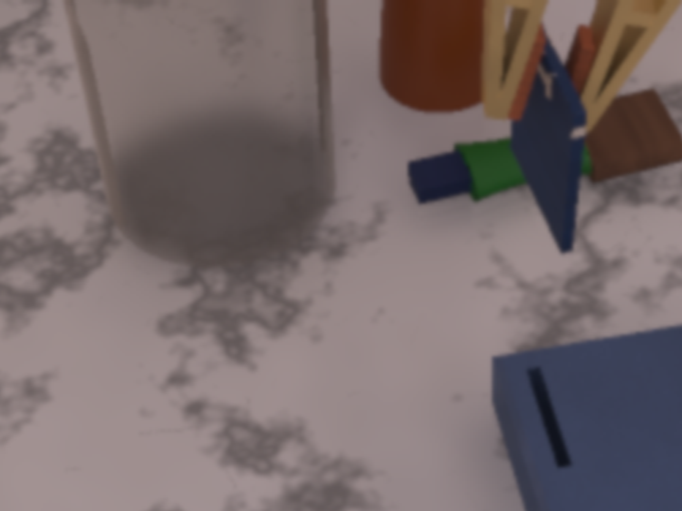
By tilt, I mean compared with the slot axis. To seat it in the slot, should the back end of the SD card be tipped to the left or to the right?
left

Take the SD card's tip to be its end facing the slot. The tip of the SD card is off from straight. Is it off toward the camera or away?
away

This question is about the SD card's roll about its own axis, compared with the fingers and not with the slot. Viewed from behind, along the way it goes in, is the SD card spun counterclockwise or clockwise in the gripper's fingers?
counterclockwise

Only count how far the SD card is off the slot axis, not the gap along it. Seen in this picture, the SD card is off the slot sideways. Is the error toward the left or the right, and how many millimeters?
Toward the left, 2.6 mm

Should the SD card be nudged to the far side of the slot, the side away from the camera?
No

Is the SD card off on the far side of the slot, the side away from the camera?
Yes

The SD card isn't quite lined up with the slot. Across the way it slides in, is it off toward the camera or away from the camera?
away

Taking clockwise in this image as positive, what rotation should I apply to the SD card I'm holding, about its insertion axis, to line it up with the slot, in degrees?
+7°

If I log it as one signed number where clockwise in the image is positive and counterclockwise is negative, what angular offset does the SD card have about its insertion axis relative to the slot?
-7°
